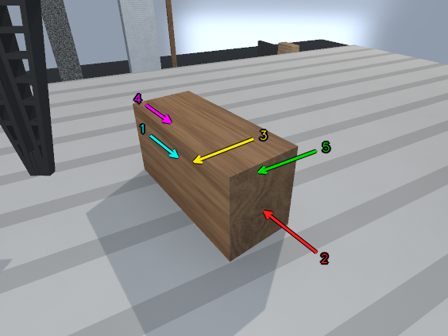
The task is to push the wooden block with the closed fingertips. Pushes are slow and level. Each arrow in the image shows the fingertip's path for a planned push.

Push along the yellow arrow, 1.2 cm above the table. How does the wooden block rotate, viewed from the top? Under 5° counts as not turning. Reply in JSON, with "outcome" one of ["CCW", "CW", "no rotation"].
{"outcome": "CCW"}
